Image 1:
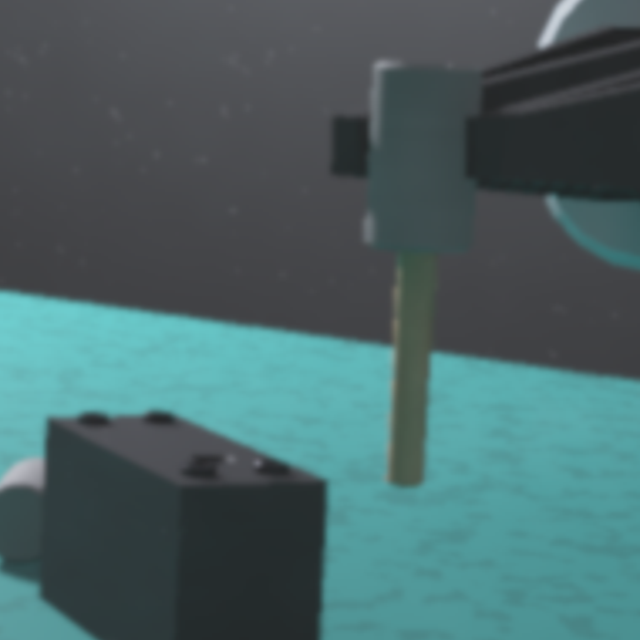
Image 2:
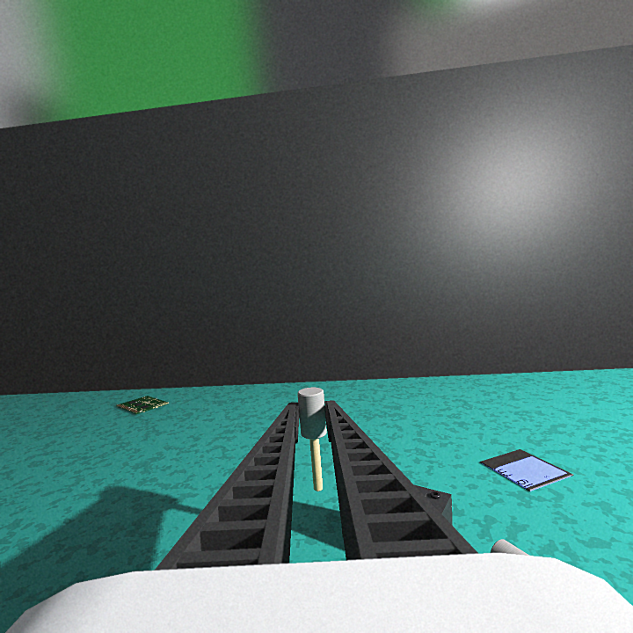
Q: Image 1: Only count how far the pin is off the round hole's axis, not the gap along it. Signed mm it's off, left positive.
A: -21.9 mm
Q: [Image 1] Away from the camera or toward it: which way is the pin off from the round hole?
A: toward
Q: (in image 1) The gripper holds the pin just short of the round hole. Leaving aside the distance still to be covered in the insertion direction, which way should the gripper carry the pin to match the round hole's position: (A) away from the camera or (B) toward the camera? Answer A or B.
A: A
